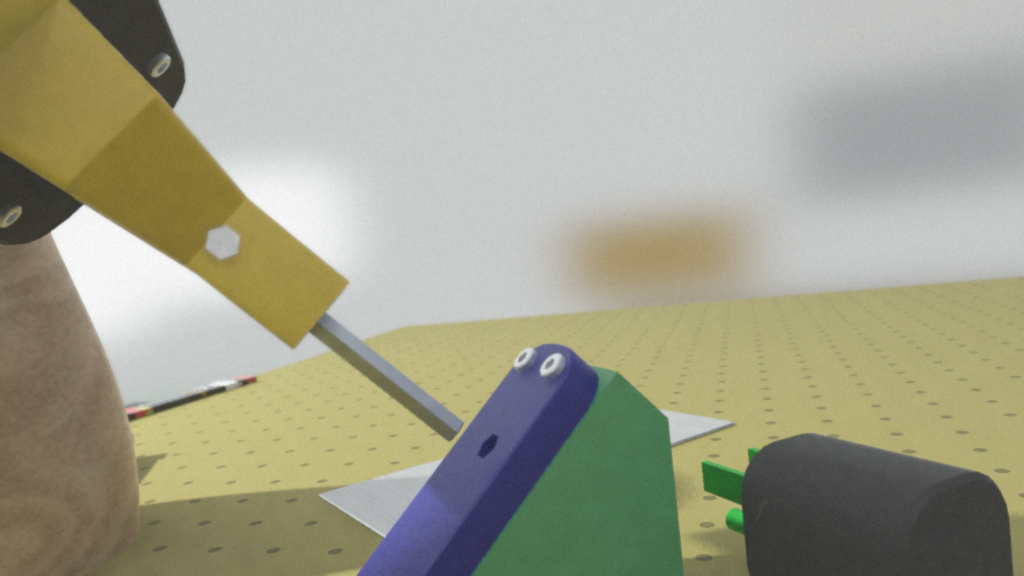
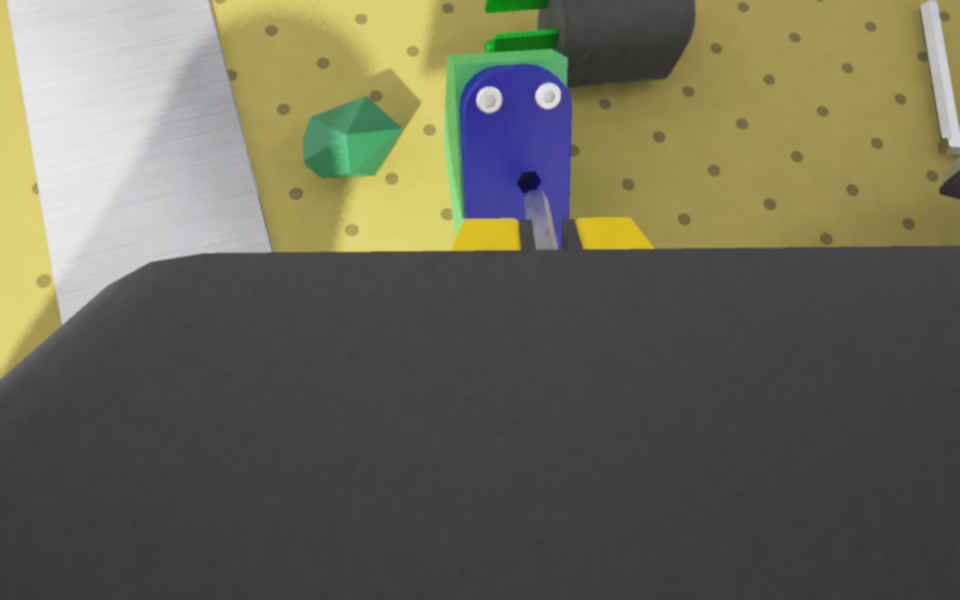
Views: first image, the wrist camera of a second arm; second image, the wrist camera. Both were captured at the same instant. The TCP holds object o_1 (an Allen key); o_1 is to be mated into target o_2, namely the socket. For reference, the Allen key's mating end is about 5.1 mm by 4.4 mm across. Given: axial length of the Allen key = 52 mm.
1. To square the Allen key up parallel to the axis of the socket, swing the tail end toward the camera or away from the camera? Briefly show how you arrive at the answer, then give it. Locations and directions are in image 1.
If it were straight, the Allen key would be seen about 68° from end-on
It's seen about 77° from end-on
Its tail end leans 77 - 68 = 9° away from the camera, so its tip points toward the camera
So: Toward
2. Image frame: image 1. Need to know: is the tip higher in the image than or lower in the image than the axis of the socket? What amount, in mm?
Lower, 1.7 mm
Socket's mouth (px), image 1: (488, 446)
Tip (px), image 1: (456, 432)
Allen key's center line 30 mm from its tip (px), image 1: (325, 328)
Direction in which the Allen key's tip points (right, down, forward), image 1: [0.75, 0.64, 0.16]
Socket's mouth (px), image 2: (529, 182)
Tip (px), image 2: (535, 199)
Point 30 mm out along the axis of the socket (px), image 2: (562, 232)
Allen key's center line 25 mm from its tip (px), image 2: (543, 245)
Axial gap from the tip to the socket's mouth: 6.8 mm
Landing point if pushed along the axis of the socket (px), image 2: (529, 189)
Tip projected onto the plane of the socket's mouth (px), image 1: (482, 453)
